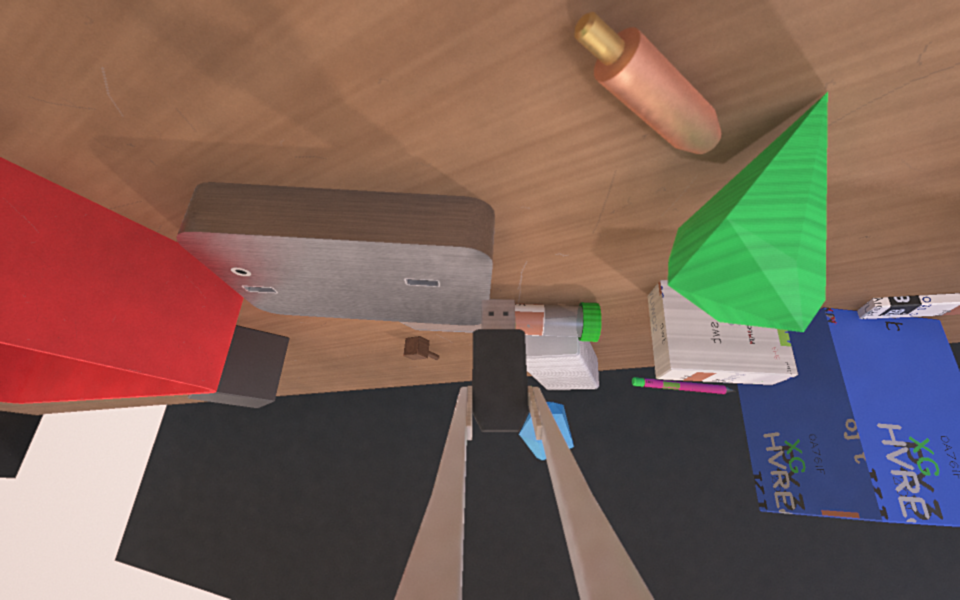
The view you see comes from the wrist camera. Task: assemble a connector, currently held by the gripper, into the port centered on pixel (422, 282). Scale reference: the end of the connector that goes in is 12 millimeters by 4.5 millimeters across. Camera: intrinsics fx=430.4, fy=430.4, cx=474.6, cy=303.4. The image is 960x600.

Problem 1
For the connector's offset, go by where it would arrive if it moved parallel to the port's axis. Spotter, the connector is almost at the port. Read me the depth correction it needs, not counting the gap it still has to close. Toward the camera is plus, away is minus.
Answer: -10.2 mm

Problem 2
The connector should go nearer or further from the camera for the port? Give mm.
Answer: Further, 10.2 mm.

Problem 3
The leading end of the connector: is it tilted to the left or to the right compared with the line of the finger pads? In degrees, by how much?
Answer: 0°

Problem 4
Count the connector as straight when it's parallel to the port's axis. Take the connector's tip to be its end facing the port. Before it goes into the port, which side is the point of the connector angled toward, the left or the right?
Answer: It's angled toward the left.

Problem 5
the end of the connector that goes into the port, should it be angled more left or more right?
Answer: right

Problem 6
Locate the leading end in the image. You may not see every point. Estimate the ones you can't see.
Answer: (497, 301)

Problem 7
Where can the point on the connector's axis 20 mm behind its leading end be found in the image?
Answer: (499, 354)

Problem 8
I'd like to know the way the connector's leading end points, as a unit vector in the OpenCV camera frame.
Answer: [0.00, -0.92, 0.39]

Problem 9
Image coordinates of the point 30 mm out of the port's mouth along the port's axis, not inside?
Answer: (413, 355)

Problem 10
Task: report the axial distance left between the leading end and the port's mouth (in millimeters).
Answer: 9.9

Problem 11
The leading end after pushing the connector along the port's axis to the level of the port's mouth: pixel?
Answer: (498, 277)
